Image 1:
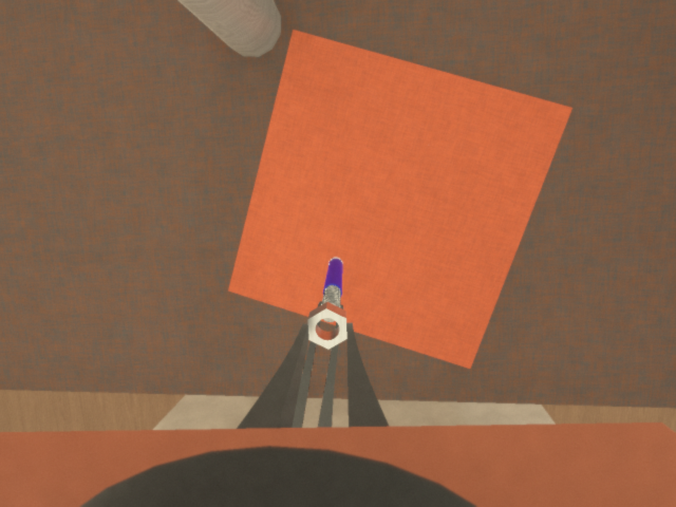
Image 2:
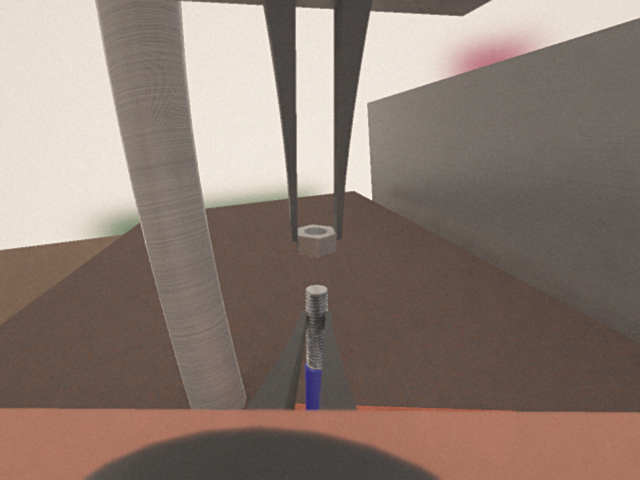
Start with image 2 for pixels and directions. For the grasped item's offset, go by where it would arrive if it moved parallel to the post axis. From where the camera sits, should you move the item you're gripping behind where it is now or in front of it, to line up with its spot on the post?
In front
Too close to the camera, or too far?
Too far.
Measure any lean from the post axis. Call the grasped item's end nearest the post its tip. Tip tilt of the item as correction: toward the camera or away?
As correction, the tip should be tilted 5° toward the camera.
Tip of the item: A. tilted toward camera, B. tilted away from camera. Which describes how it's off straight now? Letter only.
B
